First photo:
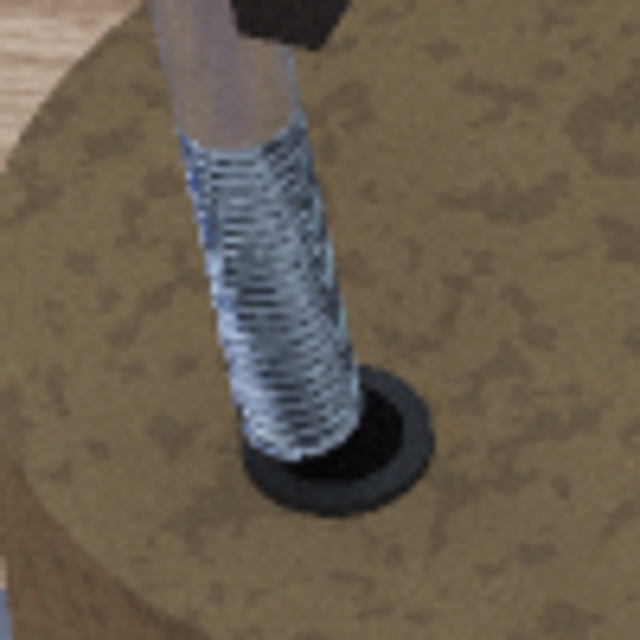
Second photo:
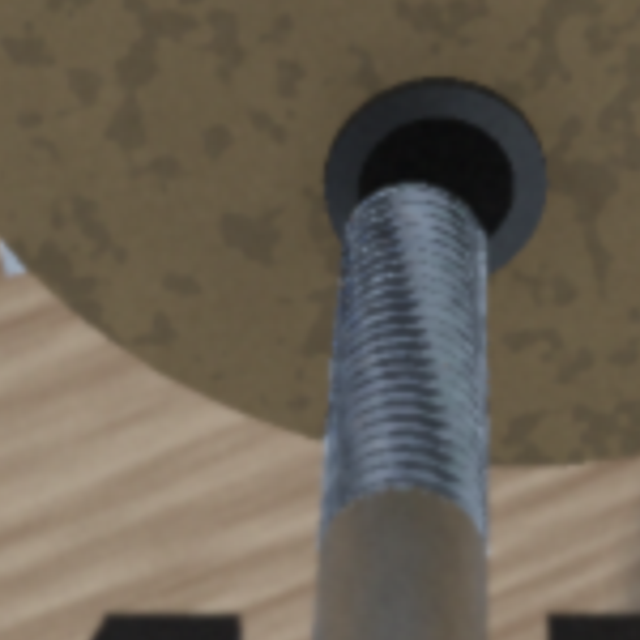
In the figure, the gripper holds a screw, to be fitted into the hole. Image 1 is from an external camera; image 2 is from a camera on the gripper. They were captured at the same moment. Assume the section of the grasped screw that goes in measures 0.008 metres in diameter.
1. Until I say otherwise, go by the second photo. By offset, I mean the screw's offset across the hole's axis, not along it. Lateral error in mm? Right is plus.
-1.7 mm
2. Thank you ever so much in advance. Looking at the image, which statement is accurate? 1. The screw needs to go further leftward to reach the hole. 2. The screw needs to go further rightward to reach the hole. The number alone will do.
2
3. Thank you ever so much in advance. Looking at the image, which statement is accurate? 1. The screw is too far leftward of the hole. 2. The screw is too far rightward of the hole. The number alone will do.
1
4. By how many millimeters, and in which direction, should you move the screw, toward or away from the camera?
1.6 mm toward the camera
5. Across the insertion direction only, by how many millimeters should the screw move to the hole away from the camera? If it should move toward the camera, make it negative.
-1.6 mm
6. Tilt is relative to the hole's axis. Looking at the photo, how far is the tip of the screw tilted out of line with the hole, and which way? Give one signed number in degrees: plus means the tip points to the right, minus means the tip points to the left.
5°
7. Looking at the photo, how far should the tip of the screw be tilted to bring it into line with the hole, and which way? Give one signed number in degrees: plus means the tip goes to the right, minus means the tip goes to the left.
-5°
